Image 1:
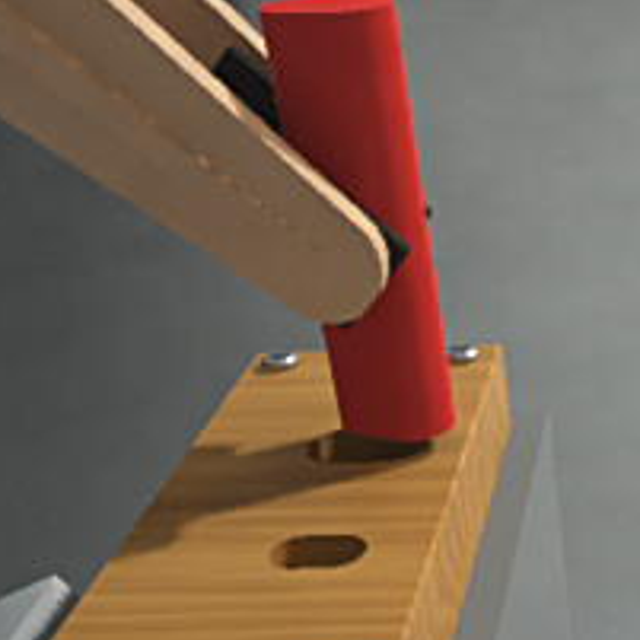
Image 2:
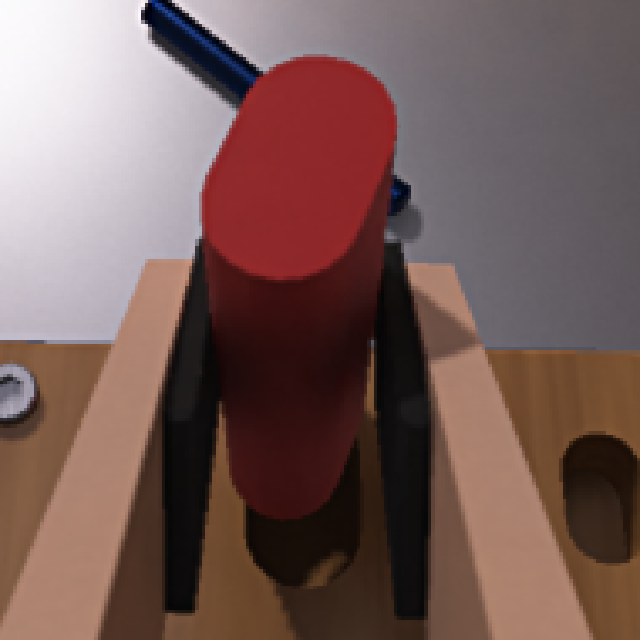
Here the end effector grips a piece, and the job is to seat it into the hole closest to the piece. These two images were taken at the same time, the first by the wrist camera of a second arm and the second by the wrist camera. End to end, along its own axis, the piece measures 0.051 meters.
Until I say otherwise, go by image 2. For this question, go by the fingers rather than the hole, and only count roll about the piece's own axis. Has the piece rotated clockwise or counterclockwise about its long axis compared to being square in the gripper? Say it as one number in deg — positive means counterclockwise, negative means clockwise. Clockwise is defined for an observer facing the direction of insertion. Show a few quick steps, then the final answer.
Across its tip, its midline runs from (246,409) to (349,452)
Square in the fingers, that would run from (242,429) to (353,431)
So it's rolled about 22° clockwise
Answer: -22
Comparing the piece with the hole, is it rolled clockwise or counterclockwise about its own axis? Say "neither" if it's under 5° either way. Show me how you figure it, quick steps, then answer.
Across its tip, its midline runs from (246,409) to (349,452)
Matched to the hole, that would run from (242,429) to (353,431)
So it's rolled about 22° clockwise
Answer: clockwise
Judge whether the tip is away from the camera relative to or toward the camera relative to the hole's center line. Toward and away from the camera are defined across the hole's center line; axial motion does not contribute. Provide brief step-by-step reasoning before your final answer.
Image 2: tip at (297,430), hole at (302,491)
Image 1: tip at (398,421), hole at (368,444)
Let g be the gap along the axis, d the offset away from image 2's camera, and s the offset to the right in image 2
s ≈ -0.6 mm
In image 2 it looks 5.2 mm out along the axis: 0.28 g + 0.96 d + 0.01 s = 5.2
In image 1 it looks 2.4 mm out along the axis: 0.9 g - 0.13 d - 0.41 s = 2.4
Solving: g = 3.0 mm, d = 4.5 mm
Answer: away
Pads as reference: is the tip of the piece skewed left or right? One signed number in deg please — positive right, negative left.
0
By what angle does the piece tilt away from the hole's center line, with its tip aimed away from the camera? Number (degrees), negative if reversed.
0
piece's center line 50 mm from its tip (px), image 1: (327,16)
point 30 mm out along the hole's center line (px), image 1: (325,223)
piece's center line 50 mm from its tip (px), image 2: (300,171)
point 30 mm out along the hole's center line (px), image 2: (305,372)
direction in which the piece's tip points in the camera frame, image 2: [0.02, 0.58, 0.81]
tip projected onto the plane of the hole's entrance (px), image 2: (297,441)
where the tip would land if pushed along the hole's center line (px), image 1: (402,441)
